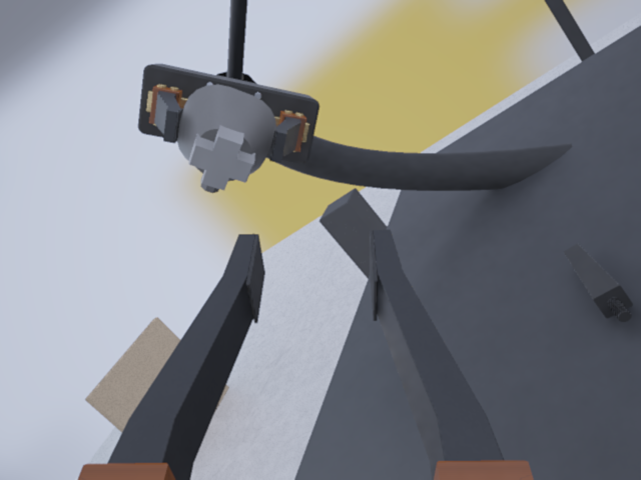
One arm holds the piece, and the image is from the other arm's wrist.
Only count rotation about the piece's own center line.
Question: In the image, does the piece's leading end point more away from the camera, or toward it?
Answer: Toward

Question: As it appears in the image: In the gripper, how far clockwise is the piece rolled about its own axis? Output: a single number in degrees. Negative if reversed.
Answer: +9.5
